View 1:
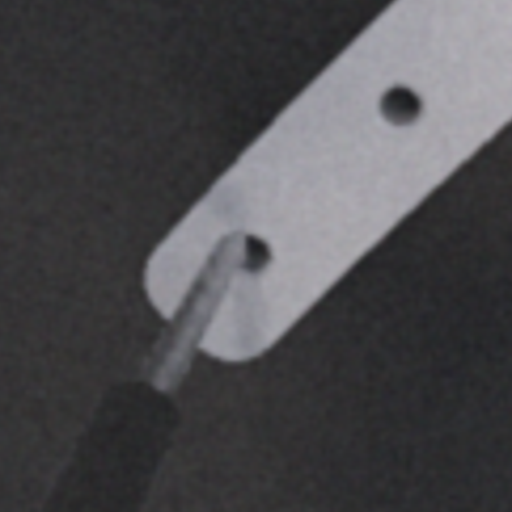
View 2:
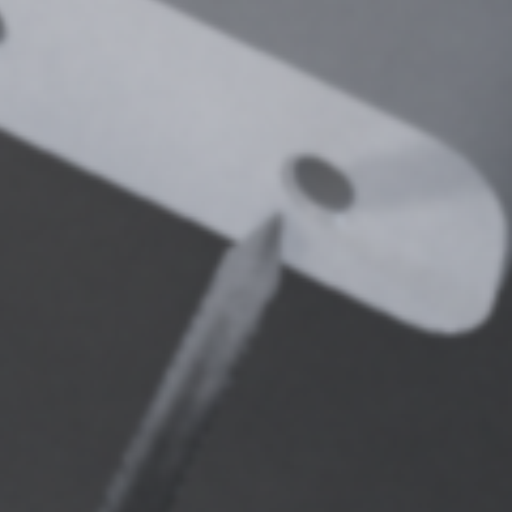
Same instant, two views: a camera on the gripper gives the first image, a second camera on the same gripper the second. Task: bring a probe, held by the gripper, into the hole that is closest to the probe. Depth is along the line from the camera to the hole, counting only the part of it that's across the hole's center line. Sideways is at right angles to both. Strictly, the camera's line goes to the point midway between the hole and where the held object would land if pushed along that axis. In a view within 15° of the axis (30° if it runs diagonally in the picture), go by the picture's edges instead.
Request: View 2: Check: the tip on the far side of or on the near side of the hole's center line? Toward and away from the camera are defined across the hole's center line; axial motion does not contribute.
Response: Far side
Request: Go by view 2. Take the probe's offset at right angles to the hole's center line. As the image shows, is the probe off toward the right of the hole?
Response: No
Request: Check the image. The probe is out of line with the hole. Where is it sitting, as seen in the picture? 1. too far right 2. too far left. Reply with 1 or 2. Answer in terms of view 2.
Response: 2
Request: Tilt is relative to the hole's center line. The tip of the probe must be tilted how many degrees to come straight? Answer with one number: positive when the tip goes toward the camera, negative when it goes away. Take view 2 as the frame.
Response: +5°
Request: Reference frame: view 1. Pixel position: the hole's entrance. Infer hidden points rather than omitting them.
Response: (249, 256)
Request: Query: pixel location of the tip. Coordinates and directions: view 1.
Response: (242, 228)
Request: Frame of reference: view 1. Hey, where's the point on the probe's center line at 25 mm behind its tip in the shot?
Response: (183, 333)
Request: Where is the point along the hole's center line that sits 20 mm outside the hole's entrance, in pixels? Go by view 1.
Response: (199, 323)
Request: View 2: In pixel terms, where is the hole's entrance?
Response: (320, 191)
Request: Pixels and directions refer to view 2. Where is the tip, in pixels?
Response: (279, 214)
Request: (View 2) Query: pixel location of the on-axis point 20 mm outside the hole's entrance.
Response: (211, 395)
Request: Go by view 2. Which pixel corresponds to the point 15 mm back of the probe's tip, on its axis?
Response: (209, 357)
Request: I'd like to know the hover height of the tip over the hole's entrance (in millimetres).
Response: 1
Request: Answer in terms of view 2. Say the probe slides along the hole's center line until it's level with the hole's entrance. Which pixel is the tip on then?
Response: (285, 204)
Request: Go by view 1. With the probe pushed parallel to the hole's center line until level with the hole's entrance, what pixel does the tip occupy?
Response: (245, 225)
